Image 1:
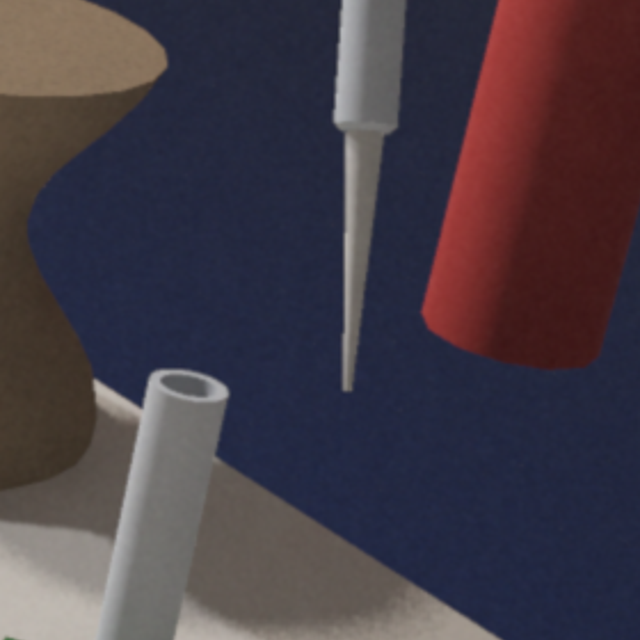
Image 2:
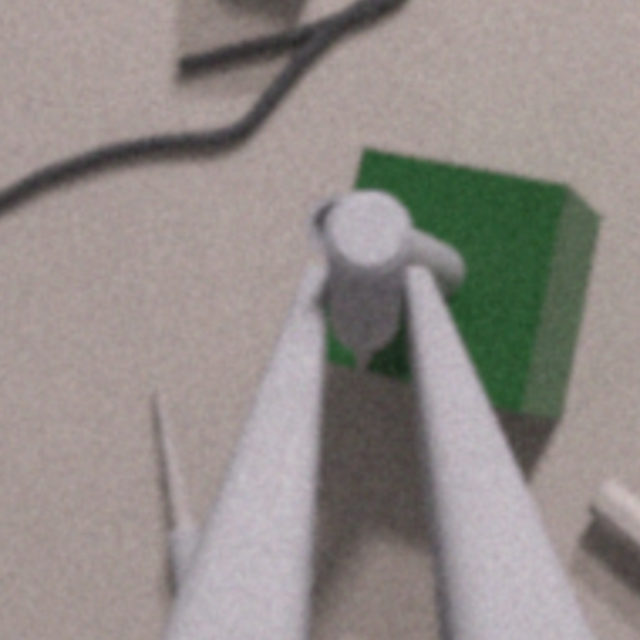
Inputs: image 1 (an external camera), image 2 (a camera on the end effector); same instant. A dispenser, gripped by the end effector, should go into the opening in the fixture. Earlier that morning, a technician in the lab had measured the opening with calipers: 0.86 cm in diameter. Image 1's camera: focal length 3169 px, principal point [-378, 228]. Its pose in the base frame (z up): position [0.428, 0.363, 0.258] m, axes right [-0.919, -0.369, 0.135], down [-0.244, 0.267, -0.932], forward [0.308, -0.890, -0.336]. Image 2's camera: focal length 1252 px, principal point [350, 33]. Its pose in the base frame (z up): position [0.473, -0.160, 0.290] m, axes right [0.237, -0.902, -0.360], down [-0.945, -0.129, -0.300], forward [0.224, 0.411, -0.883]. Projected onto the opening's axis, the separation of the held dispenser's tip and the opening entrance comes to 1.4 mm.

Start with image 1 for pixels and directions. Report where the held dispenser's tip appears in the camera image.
[347, 390]
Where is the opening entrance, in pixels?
[188, 385]
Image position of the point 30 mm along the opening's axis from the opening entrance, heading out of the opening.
[229, 193]
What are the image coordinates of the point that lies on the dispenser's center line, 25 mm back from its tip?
[359, 221]
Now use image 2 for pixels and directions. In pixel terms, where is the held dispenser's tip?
[362, 367]
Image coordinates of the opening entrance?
[334, 226]
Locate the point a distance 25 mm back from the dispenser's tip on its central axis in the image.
[363, 337]
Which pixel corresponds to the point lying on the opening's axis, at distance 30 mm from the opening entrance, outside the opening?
[260, 194]
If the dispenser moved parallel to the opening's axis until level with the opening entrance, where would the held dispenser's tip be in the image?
[365, 367]
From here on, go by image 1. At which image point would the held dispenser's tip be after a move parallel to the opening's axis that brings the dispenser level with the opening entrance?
[345, 399]
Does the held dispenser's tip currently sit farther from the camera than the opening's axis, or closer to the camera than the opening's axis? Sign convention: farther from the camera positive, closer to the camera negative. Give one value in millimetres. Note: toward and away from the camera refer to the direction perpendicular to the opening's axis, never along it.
+9
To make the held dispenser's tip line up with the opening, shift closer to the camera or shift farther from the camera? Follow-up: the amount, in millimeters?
9 mm closer
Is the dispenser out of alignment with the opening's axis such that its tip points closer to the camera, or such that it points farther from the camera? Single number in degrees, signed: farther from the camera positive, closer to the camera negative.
-20
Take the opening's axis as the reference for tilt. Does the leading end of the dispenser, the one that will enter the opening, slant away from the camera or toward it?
toward
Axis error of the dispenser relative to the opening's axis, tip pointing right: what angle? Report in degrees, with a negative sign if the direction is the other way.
+8
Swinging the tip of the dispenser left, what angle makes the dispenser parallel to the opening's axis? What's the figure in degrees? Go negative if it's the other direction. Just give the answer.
+8
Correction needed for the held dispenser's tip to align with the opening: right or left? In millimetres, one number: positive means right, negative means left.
-22
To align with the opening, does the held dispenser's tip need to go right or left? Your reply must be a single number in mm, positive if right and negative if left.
-22
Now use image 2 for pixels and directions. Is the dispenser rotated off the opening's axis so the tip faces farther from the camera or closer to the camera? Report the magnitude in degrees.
18° farther
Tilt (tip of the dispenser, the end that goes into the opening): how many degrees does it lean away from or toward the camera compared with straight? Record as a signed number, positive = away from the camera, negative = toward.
18°
